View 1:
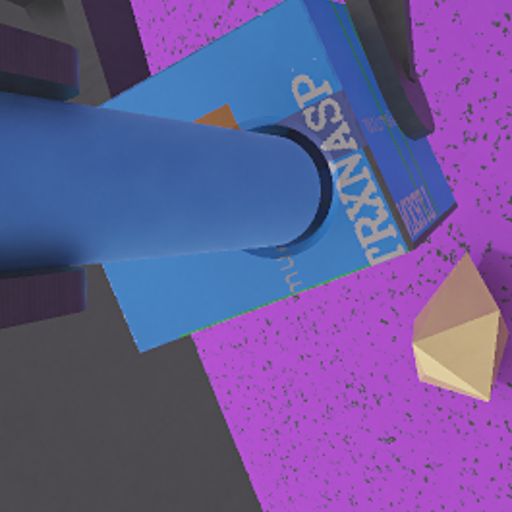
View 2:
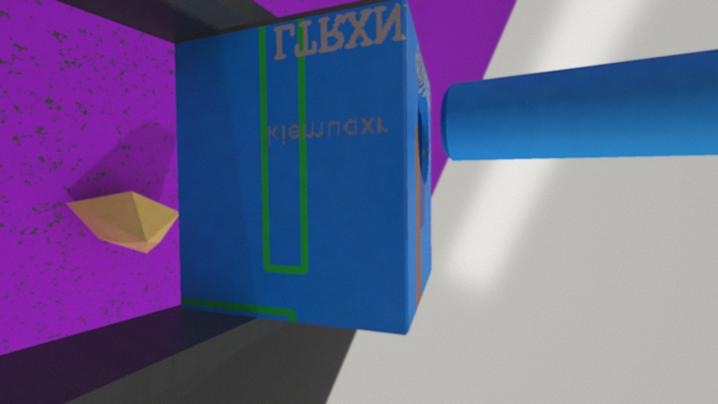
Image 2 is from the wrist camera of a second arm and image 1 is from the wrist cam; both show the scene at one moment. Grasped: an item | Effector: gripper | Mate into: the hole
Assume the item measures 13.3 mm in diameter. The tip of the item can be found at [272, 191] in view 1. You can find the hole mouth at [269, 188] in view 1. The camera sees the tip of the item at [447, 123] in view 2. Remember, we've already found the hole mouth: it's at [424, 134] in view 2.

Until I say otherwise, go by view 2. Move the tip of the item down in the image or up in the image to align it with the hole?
down
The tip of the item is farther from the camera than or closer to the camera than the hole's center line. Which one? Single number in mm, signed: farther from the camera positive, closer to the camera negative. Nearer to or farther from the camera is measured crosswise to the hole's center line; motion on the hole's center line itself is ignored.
1.0
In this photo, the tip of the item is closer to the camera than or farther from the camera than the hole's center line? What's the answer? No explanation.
farther
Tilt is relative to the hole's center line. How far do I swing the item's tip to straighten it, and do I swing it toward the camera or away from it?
10°, toward the camera
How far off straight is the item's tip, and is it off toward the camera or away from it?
10°, away from the camera
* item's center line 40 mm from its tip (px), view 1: [55, 184]
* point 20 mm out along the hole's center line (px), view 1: [203, 211]
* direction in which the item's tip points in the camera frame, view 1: [0.54, 0.00, 0.84]
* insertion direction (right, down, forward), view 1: [0.45, -0.14, 0.88]
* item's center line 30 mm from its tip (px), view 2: [671, 106]
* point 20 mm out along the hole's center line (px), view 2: [549, 126]
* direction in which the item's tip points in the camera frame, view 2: [-0.89, -0.04, 0.46]
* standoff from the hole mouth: 4.0 mm
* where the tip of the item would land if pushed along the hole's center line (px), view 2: [424, 125]
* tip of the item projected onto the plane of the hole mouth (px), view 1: [283, 187]
